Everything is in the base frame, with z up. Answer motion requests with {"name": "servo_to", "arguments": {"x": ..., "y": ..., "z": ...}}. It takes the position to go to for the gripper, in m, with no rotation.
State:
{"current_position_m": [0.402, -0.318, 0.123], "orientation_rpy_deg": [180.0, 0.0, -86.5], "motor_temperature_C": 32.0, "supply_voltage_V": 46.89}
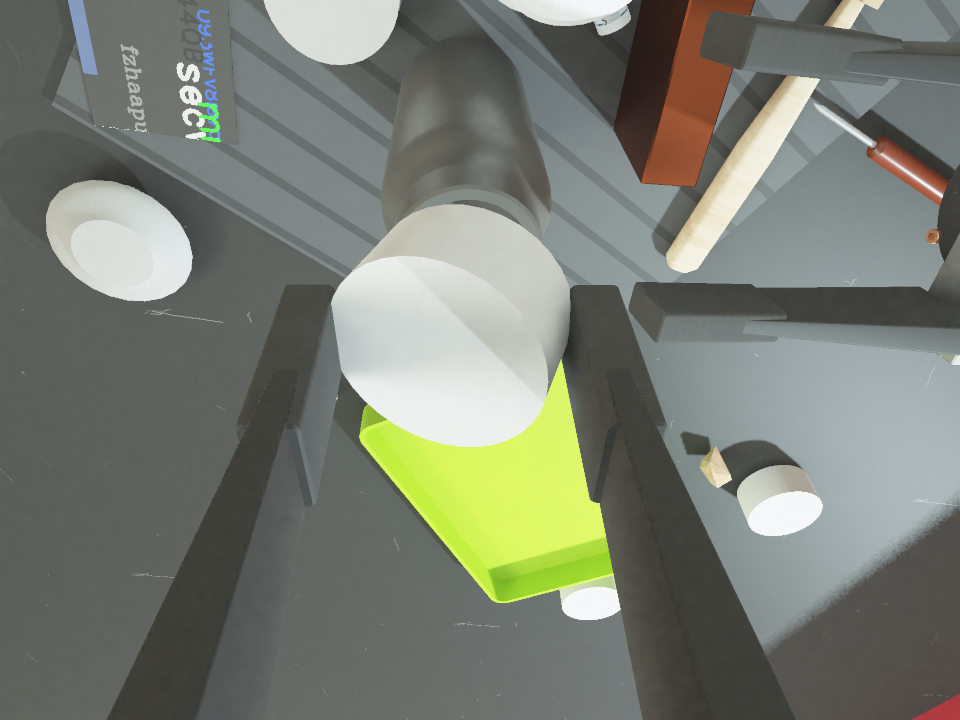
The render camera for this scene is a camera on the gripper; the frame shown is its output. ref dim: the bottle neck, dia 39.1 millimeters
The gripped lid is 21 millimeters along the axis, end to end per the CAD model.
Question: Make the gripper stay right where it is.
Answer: {"name": "servo_to", "arguments": {"x": 0.402, "y": -0.318, "z": 0.123}}

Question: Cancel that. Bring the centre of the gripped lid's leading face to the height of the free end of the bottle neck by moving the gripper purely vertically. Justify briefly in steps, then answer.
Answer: Now at [0.402, -0.318, 0.123]
Move by [0.000, 0.000, -0.031]
x: 0.402 + 0.000 = 0.402
y: -0.318 + 0.000 = -0.318
z: 0.123 - 0.031 = 0.092
Answer: {"name": "servo_to", "arguments": {"x": 0.402, "y": -0.318, "z": 0.092}}
